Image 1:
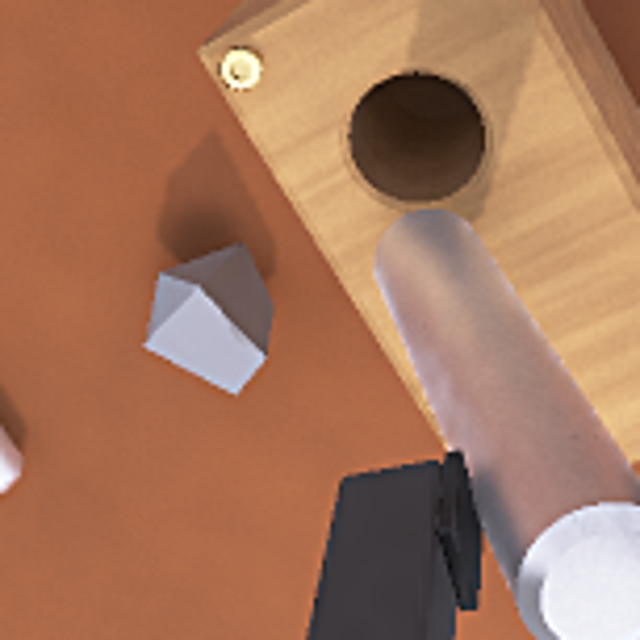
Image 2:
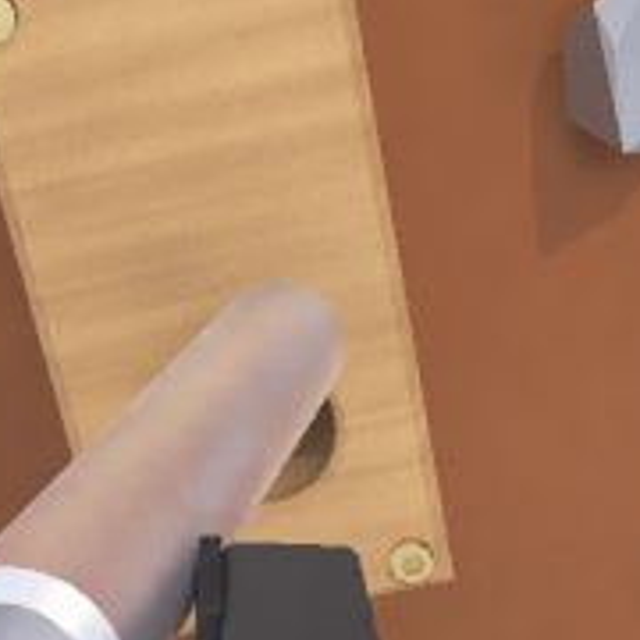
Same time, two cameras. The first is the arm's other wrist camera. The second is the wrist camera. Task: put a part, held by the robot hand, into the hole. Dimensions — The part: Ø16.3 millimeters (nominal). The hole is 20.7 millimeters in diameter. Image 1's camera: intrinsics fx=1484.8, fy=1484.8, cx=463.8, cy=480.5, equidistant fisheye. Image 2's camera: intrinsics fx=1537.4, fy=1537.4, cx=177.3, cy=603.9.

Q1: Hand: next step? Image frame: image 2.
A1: Swing the part's rear end 14 degrees to the right and 3 degrees away from the viewer, pivoting on its tip. Shift the part 5 mm to the left and 15 mm away from the viewer. Then push it straight in.
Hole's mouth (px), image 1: (416, 140)
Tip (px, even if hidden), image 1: (426, 257)
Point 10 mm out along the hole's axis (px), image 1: (410, 161)
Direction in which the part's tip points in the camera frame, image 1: [-0.20, -0.45, 0.87]
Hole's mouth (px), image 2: (261, 436)
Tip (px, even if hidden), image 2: (284, 341)
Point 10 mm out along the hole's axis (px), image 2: (263, 463)
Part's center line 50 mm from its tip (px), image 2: (179, 473)
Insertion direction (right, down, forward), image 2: [0.02, -0.44, 0.90]
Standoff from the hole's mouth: 8 mm
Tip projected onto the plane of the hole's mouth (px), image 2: (281, 324)
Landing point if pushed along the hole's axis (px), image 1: (430, 238)
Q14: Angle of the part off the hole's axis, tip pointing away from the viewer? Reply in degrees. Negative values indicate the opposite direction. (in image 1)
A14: 6
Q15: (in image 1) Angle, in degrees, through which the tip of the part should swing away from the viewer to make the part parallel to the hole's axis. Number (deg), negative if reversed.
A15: -6
